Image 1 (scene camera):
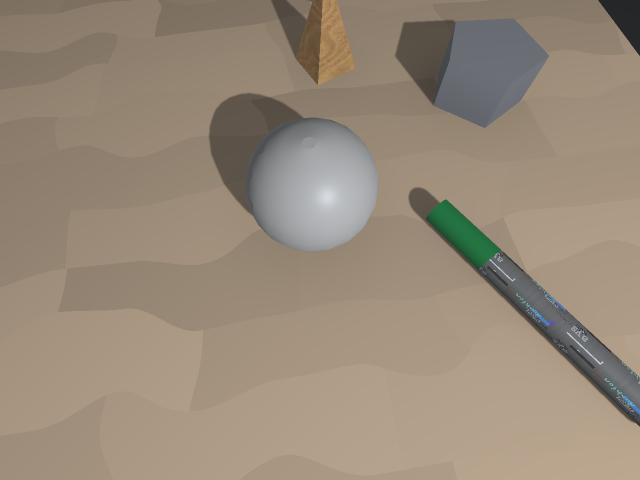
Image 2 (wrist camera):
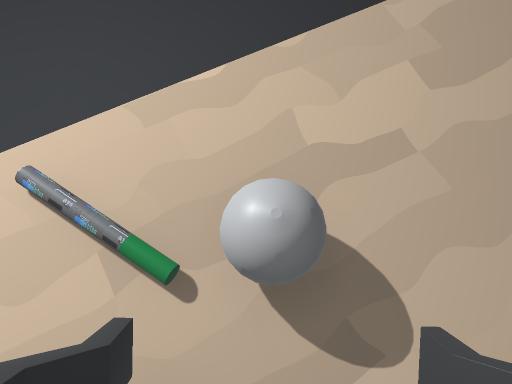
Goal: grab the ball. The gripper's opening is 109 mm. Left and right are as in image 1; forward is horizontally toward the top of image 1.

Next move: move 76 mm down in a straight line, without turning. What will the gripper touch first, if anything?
Nothing
